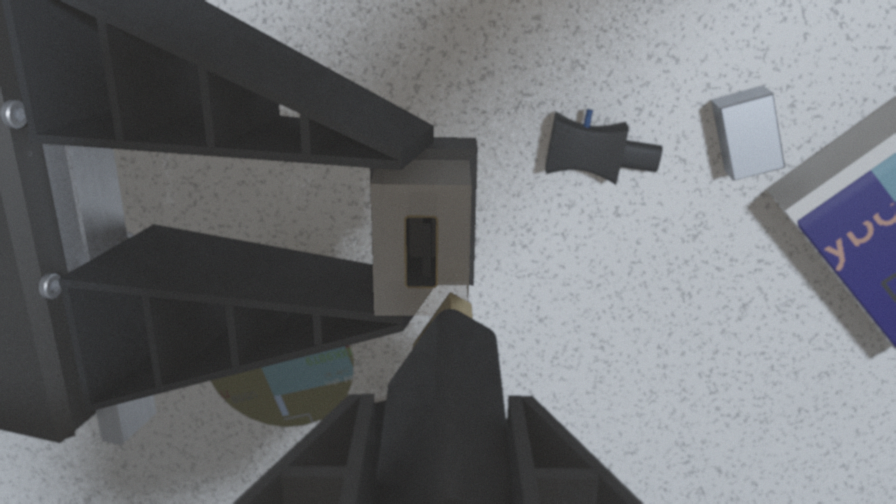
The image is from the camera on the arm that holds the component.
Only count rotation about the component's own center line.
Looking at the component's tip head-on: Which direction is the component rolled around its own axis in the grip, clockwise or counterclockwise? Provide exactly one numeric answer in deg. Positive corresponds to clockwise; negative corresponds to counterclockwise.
-32
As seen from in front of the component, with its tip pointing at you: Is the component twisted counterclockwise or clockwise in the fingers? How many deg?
32° counterclockwise
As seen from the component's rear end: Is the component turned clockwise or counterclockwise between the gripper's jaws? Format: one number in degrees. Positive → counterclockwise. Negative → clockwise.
-32
